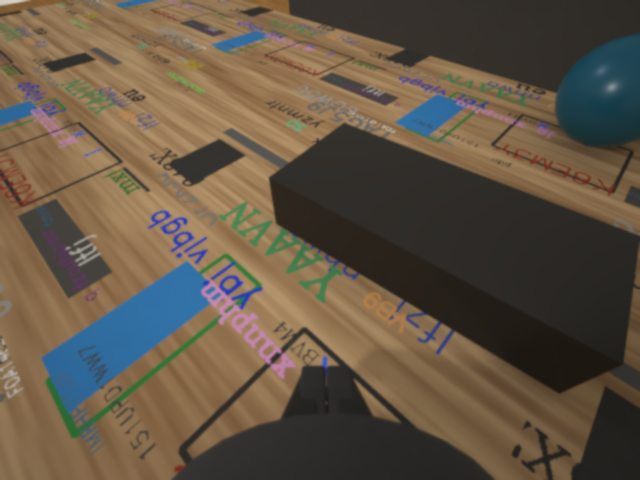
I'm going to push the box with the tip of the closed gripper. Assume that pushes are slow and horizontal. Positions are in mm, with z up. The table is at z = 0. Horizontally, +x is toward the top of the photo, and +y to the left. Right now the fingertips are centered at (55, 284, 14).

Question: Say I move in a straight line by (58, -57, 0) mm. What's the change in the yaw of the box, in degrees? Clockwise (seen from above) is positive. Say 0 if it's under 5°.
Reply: -23

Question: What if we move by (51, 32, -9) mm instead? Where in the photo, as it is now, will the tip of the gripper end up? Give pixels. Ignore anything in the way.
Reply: (254, 268)
